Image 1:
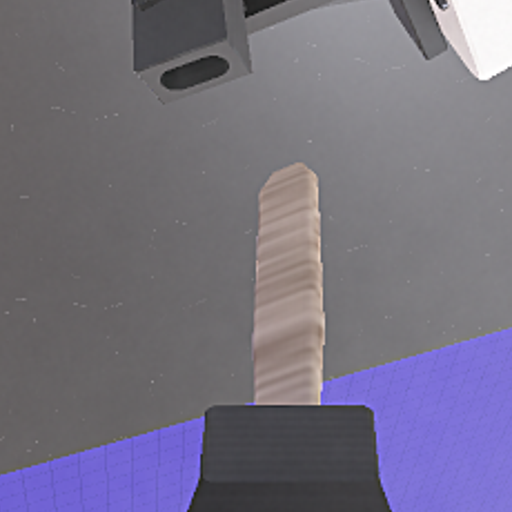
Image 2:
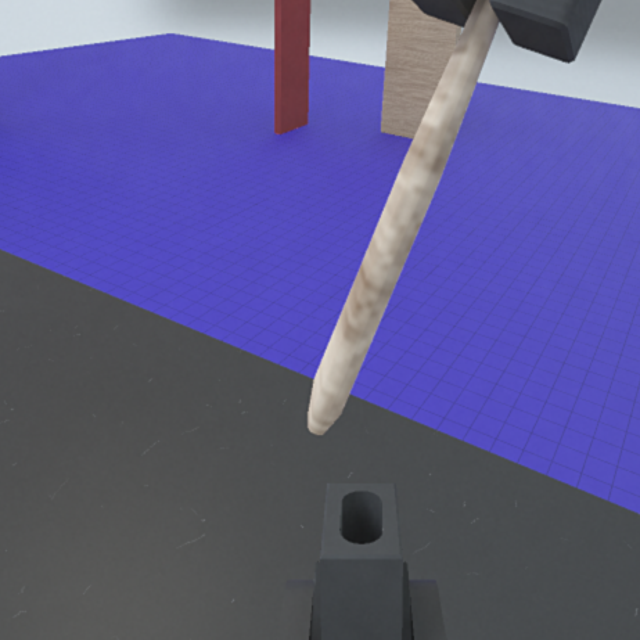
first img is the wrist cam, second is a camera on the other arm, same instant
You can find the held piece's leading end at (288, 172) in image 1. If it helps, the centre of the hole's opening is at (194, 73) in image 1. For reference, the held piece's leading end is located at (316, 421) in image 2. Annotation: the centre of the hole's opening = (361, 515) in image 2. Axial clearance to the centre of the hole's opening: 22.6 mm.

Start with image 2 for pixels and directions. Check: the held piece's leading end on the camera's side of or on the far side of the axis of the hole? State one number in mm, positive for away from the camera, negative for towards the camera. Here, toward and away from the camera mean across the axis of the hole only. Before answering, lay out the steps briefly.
Image 2: leading end at (316, 421), hole at (361, 515)
Image 1: leading end at (288, 172), hole at (194, 73)
Let g be the gap along the axis, d the offset away from image 2's camera, and s the offset to the right in image 2
s ≈ -6.4 mm
In image 2 it looks 11.1 mm out along the axis: 0.82 g + 0.57 d + 0.02 s = 11.1
In image 1 it looks 14.2 mm across the axis (right is positive): -0.91 d - 0.41 s = 14.2
Solving: g = 22.5 mm, d = -12.7 mm
Final answer: -12.7

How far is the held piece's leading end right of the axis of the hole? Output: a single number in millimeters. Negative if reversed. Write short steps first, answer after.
Leading end at (316, 421), hole at (361, 515)
Gap along the axis ≈ 22.6 mm
Pushed straight in, it lands at (318, 575)
Its miss has a component of 43.4 px left
Scale that way ≈ 6.83 px/mm
Offset = 43.4 / 6.83 = 6.4 mm
Final answer: -6.4

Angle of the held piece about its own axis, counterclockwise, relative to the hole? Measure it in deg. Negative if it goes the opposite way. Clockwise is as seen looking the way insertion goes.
+5

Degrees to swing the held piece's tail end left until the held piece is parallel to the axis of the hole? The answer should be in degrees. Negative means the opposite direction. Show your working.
Leading end at (316, 421)
50 mm back along its center line: (469, 53)
If it were straight, that would be at (310, 22)
The difference has a component of 158.7 px right
At about 8.58 px/mm, that's 158.7 / 8.58 = 18.5 mm
Its tail end leans asin(18.5 / 50) = 22° that way, so its leading end points left
Final answer: +22

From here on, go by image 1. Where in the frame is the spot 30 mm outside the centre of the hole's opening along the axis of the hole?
(207, 219)

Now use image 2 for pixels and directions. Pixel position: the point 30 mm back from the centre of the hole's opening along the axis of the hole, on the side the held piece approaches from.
(361, 333)

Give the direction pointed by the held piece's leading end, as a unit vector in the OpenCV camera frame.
[-0.37, 0.91, 0.17]

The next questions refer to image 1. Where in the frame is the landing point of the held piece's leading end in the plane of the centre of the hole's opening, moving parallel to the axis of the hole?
(271, 67)

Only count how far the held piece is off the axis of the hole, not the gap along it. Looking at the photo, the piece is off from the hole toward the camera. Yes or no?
No
